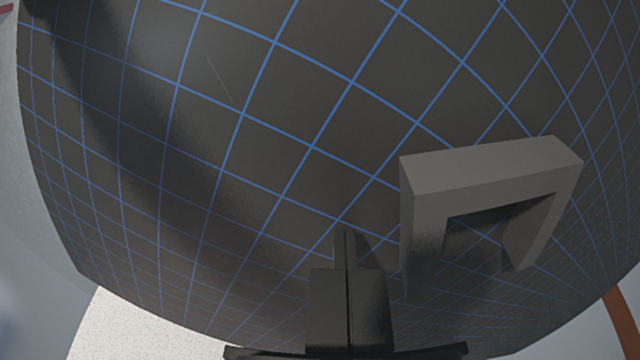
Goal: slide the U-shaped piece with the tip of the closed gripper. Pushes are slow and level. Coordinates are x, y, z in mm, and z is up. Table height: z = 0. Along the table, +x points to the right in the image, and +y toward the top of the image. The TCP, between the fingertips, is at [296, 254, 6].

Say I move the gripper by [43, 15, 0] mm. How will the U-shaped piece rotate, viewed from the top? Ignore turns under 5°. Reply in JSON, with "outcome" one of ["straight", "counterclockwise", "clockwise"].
{"outcome": "straight"}
